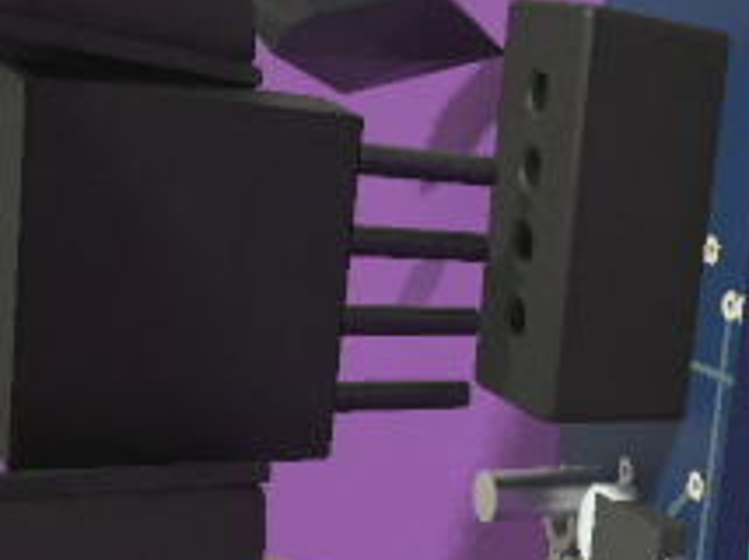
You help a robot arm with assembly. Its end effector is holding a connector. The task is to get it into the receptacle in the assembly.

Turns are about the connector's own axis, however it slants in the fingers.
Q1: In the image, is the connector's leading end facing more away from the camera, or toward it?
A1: away
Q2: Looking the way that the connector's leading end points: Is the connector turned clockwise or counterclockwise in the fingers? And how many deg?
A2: 19 deg clockwise
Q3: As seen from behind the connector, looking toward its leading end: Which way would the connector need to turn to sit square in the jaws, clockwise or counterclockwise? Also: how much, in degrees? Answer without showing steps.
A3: 19 deg counterclockwise
